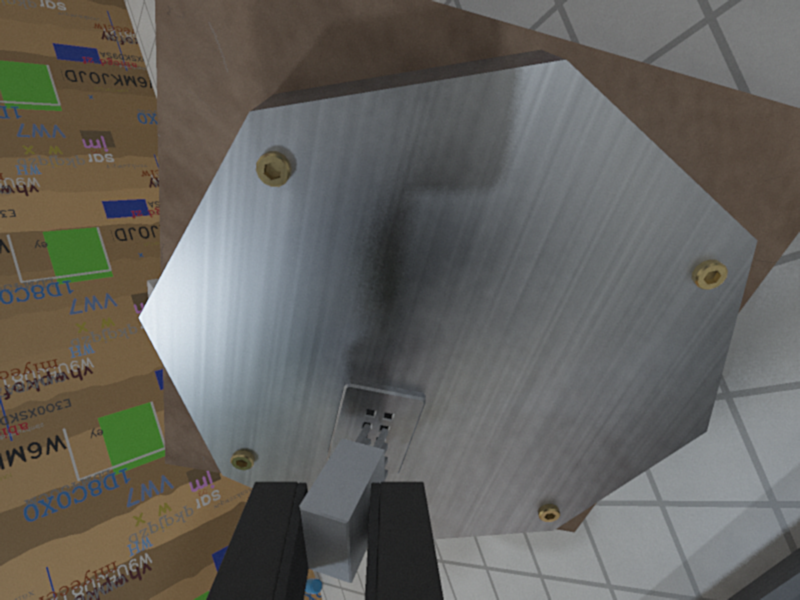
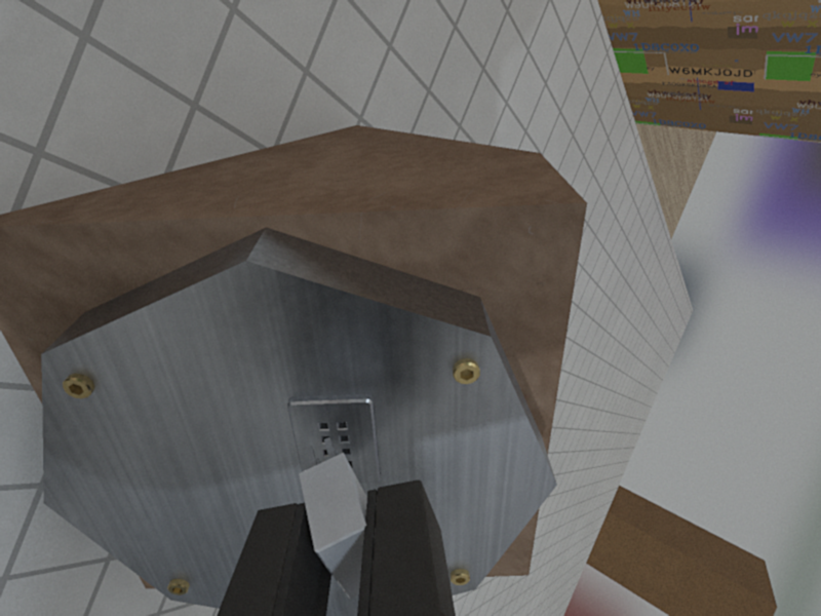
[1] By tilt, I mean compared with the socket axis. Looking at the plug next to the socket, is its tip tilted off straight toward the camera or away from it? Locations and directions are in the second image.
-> Its tip is tilted off away from the camera.
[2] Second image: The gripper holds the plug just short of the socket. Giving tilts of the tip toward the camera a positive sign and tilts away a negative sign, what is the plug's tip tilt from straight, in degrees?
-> -5°
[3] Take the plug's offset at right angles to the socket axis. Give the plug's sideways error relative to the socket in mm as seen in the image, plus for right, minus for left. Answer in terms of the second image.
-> -0.9 mm
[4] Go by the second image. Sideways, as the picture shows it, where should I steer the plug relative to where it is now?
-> Further right
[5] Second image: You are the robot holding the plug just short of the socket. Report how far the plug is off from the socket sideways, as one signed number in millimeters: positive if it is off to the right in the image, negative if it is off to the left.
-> -0.9 mm
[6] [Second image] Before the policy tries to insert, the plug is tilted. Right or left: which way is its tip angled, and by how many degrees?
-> Left, 18 degrees
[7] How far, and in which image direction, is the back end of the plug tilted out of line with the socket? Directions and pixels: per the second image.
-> 18° to the right
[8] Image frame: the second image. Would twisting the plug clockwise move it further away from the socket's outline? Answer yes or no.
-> No
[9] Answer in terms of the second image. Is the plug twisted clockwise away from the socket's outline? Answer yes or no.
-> No
